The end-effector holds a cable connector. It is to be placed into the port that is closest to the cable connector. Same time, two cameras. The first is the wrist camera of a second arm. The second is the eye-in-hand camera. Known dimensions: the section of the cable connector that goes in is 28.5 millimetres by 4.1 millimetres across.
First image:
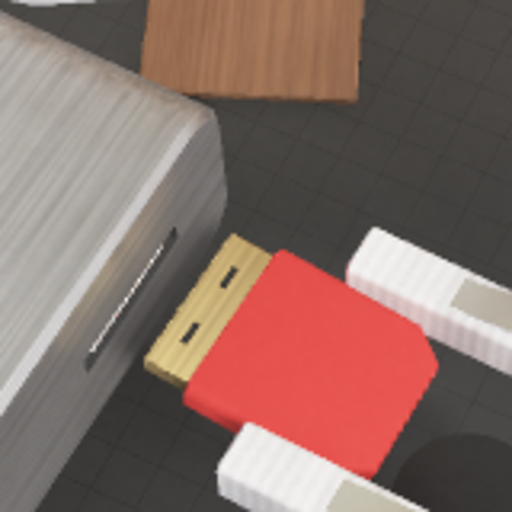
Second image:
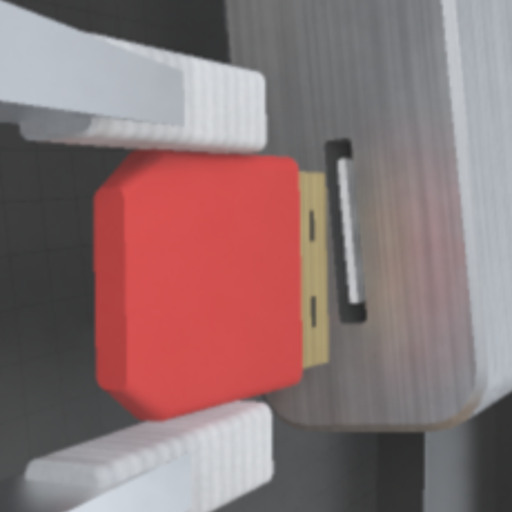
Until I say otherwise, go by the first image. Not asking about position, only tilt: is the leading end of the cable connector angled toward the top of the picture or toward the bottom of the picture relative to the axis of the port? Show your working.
Leading end at (188, 299)
30 mm back along its center line: (342, 386)
If it were straight, that would be at (344, 375)
The difference has a component of 10.5 px toward the bottom of the picture
At about 6.04 px/mm, that's 10.5 / 6.04 = 1.7 mm
Its tail end leans asin(1.7 / 30) = 3° that way, so its leading end points toward the top of the picture
Final answer: Up
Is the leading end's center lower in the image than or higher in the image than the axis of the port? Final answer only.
Higher
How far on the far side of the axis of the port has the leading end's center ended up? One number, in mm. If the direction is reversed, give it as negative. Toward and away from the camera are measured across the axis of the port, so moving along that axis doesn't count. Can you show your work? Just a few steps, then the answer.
The first image: leading end at (188, 299), port at (131, 298)
The second image: leading end at (316, 267), port at (345, 231)
Let g be the gap along the axis, d the offset away from the first image's camera, and s the offset downward in the first image
s ≈ -4.1 mm
In the first image it looks 8.5 mm out along the axis: 0.95 g + 0.32 d = 8.5
In the second image it looks 4.8 mm out along the axis: 0.43 g + 0.83 d + 0.36 s = 4.8
Solving: g = 7.8 mm, d = 3.5 mm
Final answer: 3.5
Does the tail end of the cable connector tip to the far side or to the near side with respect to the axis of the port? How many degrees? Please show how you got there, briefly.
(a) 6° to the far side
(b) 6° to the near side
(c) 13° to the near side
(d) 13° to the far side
If it were straight, the cable connector would be seen about 73° from end-on
It's seen about 79° from end-on
Its tail end leans 79 - 73 = 6° to the far side, so its leading end points to the near side
Final answer: a
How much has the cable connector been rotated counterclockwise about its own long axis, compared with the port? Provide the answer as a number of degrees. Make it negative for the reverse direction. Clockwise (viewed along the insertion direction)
-4
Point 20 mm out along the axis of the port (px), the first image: (235, 349)
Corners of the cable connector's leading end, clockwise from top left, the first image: (232, 231), (230, 243), (142, 368), (143, 357)
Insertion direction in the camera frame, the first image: [-0.88, -0.42, 0.22]
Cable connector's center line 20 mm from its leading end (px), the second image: (232, 276)
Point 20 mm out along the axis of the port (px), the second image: (284, 235)
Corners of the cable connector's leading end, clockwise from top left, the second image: (303, 173), (326, 172), (329, 362), (306, 360)
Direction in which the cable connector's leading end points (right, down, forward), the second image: [0.51, 0.00, 0.86]
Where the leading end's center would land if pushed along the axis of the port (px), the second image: (338, 264)
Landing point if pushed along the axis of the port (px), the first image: (148, 279)
